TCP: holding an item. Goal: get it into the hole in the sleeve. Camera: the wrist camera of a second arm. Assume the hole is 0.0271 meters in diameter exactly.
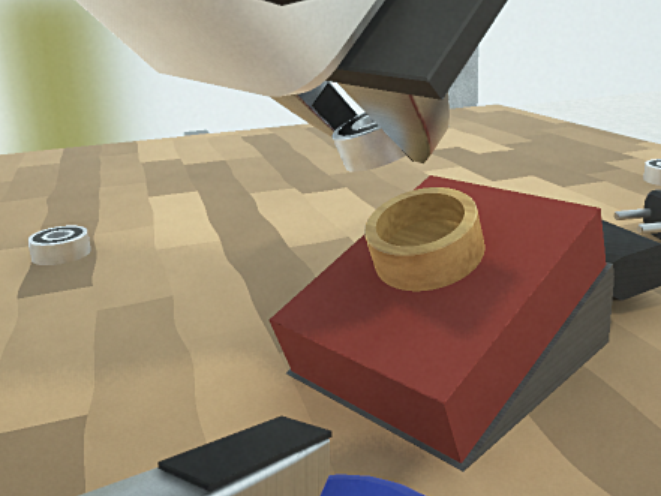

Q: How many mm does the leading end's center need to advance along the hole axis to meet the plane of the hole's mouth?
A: 22.5 mm

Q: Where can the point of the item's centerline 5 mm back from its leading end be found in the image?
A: [381, 134]

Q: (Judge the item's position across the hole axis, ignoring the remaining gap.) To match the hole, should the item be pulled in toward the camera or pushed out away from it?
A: Pulled in

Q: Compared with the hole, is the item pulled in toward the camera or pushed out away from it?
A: Pushed out

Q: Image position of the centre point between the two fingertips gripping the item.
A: [386, 140]

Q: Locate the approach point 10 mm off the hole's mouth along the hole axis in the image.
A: [412, 190]

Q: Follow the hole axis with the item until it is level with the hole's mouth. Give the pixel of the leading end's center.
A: [405, 212]

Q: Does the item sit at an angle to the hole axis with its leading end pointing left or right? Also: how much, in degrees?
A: 7 deg right

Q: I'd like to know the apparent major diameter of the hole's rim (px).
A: 90

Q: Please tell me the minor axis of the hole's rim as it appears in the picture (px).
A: 50

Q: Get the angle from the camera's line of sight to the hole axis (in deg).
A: 57

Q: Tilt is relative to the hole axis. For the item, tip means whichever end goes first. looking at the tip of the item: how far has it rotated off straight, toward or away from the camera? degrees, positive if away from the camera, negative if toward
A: -11°

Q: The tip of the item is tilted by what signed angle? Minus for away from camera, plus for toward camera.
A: +11°

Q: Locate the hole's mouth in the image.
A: [419, 218]
